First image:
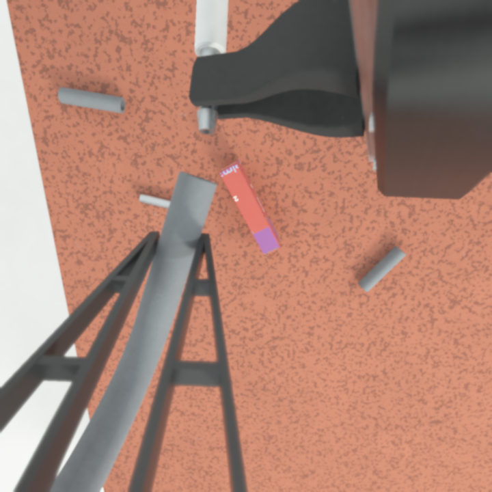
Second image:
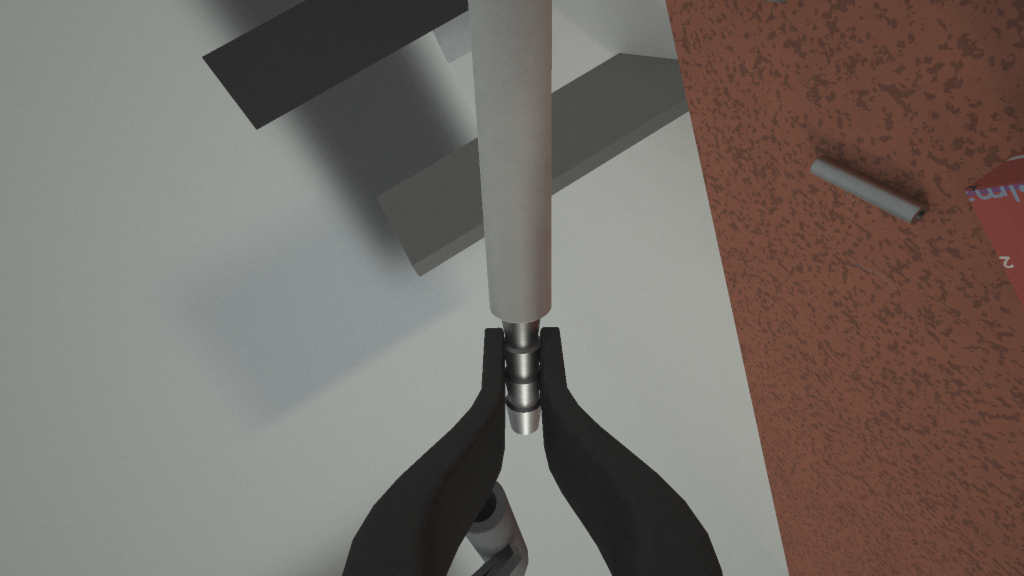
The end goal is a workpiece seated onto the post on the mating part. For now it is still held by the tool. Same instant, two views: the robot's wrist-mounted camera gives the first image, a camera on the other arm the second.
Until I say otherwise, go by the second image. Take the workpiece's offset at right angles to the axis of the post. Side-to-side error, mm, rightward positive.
-11.6 mm

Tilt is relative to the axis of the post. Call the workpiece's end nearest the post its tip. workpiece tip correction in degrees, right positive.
6

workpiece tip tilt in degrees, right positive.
-6

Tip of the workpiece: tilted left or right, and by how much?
Left by 6°

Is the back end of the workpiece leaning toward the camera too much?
No

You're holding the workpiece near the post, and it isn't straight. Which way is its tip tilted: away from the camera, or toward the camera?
toward

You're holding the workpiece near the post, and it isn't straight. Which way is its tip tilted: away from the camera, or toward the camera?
toward

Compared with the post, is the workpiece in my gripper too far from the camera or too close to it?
It's too close to the camera.
